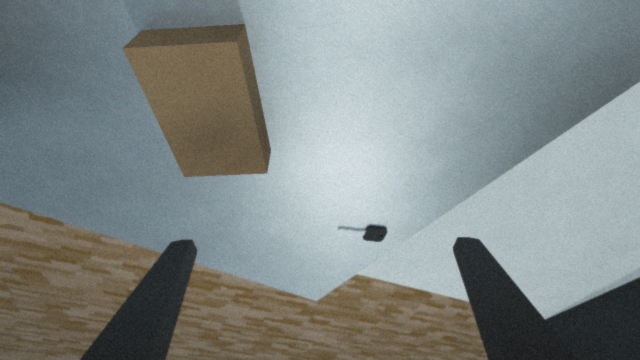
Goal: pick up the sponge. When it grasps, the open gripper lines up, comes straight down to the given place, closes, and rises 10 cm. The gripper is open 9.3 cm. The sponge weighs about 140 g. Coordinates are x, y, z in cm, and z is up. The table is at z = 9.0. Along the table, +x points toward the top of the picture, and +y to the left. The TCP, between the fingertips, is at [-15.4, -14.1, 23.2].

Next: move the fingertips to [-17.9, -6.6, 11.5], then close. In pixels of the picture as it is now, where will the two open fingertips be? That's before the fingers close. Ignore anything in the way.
[141, 119] and [280, 117]

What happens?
It's held firmly, and lifts cleanly.

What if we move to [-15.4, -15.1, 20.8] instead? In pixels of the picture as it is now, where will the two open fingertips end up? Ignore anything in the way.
[236, 195] and [462, 192]

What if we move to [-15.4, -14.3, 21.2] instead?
[214, 202] and [445, 200]

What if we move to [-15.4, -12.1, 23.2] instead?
[140, 244] and [400, 242]

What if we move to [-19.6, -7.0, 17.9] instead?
[115, 209] and [279, 207]

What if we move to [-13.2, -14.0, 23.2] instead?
[171, 203] and [471, 200]

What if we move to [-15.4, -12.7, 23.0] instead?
[158, 239] and [415, 237]

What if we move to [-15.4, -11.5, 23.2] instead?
[121, 244] and [381, 242]

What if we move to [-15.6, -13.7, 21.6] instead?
[198, 212] and [432, 210]
